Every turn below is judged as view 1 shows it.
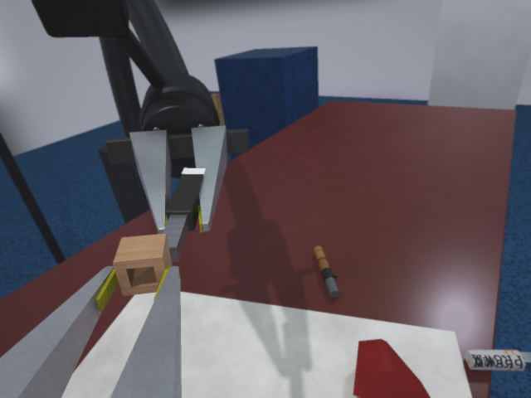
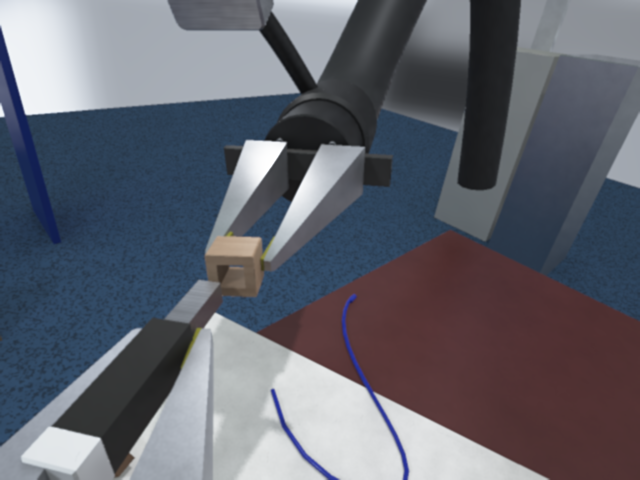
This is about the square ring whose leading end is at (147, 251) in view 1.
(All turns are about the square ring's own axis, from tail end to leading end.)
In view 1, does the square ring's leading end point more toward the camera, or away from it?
Away
